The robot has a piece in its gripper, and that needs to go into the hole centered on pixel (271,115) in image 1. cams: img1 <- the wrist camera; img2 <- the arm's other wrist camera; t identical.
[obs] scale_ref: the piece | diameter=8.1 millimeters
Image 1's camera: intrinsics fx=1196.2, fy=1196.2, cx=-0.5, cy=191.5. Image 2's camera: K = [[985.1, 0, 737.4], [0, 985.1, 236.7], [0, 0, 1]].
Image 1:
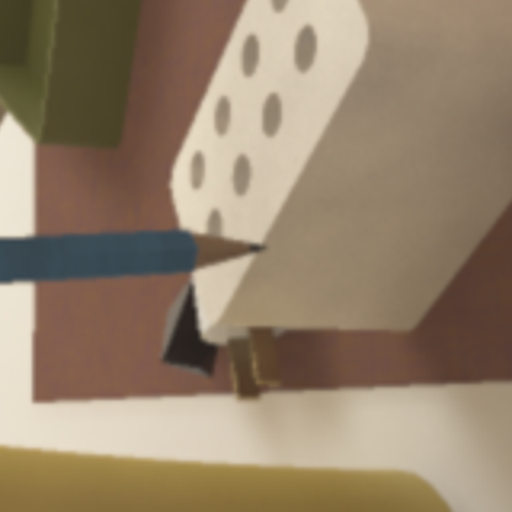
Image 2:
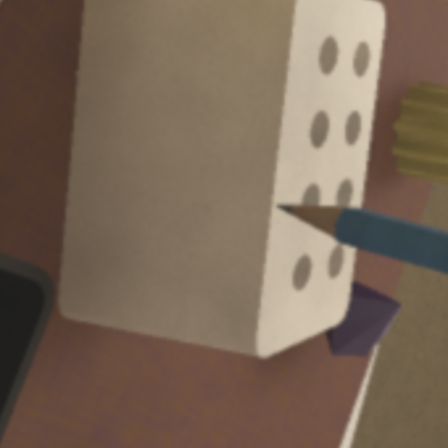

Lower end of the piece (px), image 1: (265, 247)
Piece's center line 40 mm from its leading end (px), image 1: (46, 258)
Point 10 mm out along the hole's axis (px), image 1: (221, 111)
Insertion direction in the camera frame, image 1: [0.98, 0.05, 0.21]
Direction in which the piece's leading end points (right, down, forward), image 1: [0.94, -0.03, 0.34]
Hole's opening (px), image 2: (310, 201)
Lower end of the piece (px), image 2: (277, 205)
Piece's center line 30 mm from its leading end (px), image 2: (416, 243)
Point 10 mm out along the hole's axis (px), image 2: (354, 210)
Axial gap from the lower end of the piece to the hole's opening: 8 mm
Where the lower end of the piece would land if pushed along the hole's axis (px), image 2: (239, 198)
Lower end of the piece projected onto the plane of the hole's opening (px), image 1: (307, 249)

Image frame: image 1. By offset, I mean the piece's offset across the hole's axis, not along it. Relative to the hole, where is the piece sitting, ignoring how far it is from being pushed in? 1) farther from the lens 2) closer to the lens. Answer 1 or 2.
2

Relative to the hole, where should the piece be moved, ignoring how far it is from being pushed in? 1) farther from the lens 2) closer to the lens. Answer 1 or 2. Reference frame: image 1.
1

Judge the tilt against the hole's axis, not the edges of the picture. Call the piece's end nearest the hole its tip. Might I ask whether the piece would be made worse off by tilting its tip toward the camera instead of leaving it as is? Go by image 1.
No

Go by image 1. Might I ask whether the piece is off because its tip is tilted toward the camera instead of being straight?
No

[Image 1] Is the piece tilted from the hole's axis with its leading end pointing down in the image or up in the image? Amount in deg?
Up, 4°

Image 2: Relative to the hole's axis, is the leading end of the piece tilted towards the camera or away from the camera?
Away

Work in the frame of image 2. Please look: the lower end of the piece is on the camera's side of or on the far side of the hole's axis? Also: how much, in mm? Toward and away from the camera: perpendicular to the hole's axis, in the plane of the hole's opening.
Camera's side, 29 mm

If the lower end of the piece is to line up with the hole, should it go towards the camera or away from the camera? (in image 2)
Away
